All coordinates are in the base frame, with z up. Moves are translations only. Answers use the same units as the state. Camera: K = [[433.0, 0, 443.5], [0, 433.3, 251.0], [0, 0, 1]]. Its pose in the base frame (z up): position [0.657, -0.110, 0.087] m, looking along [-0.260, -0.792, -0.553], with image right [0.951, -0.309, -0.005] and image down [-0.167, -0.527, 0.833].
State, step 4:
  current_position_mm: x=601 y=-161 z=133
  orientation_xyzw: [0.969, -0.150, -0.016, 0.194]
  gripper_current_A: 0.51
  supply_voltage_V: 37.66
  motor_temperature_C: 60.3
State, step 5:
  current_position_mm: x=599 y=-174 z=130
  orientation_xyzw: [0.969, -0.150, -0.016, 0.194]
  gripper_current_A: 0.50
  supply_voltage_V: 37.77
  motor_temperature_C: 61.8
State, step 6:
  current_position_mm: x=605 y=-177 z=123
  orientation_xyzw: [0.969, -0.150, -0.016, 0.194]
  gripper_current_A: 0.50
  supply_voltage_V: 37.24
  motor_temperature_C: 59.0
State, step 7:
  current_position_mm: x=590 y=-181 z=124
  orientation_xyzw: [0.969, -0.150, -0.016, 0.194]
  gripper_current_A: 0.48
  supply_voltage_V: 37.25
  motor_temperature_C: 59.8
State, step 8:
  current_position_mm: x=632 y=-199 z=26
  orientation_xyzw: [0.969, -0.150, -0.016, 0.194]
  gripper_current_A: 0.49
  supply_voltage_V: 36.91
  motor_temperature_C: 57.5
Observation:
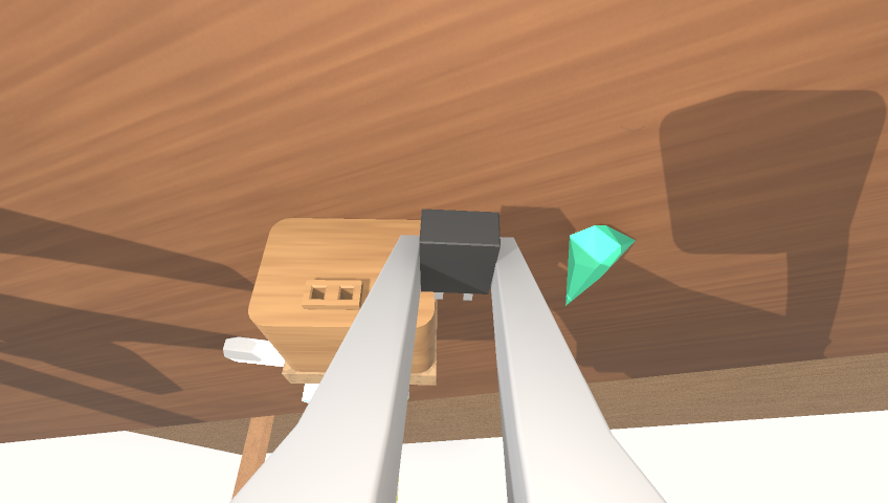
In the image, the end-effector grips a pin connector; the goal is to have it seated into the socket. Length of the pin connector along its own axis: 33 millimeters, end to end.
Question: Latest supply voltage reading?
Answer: 36.91 V

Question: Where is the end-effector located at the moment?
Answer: x=632 y=-199 z=26

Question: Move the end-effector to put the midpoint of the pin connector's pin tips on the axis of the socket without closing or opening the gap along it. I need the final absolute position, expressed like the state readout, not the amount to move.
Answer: x=600 y=-188 z=24
